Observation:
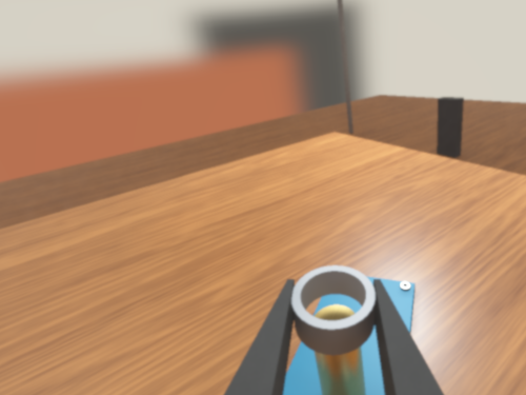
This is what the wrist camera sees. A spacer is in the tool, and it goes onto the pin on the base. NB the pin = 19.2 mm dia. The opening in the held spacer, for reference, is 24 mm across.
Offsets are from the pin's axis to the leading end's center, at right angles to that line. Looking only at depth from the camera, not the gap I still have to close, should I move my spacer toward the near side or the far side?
Toward the far side.

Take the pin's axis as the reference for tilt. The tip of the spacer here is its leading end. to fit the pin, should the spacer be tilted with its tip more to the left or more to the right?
right

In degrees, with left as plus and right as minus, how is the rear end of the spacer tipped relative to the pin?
-4°
